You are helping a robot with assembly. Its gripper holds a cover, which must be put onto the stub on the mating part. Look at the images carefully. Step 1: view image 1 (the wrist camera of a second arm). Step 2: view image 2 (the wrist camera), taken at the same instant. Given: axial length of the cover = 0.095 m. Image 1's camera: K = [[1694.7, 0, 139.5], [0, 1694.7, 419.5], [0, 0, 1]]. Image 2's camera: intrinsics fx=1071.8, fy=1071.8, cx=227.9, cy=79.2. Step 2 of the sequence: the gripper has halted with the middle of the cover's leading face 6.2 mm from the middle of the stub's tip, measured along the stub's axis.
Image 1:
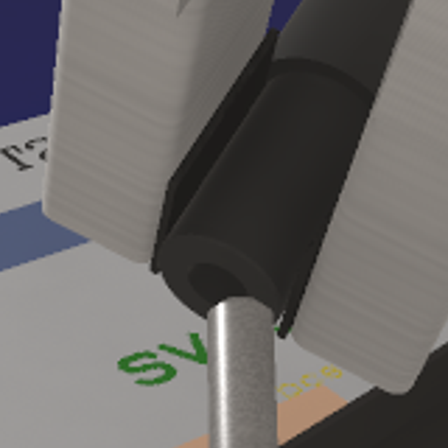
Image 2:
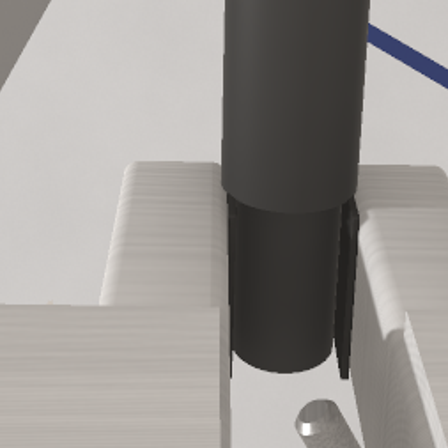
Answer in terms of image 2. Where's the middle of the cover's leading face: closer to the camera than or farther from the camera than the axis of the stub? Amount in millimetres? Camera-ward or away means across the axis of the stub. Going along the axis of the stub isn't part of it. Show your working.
Image 2: leading end at (281, 344), stub at (313, 411)
Image 1: leading end at (217, 286), stub at (239, 308)
Let g be the gap along the axis, d the offset away from image 2's camera, and s the offset to the right in image 2
s ≈ 0.8 mm
In image 2 it looks 8.9 mm out along the axis: 0.81 g + 0.59 d = 8.9
In image 1 it looks 2.0 mm out along the axis: 0.86 g - 0.47 d - 0.21 s = 2.0
Solving: g = 6.2 mm, d = 6.6 mm
Final answer: 6.6 mm farther
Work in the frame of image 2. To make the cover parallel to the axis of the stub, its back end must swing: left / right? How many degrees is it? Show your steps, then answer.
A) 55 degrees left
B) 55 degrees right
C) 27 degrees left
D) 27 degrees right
Leading end at (281, 344)
30 mm back along its center line: (291, 125)
If it were straight, that would be at (170, 152)
The difference has a component of 117.2 px right
At about 8.53 px/mm, that's 117.2 / 8.53 = 13.7 mm
Its back end leans asin(13.7 / 30) = 27° that way, so its leading end points left
Final answer: C
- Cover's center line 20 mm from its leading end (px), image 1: (308, 140)
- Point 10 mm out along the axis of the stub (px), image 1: (237, 213)
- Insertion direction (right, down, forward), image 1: [0.00, 0.89, -0.46]
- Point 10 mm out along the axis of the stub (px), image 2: (277, 350)
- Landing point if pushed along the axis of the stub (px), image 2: (302, 380)
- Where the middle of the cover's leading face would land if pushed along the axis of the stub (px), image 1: (218, 344)
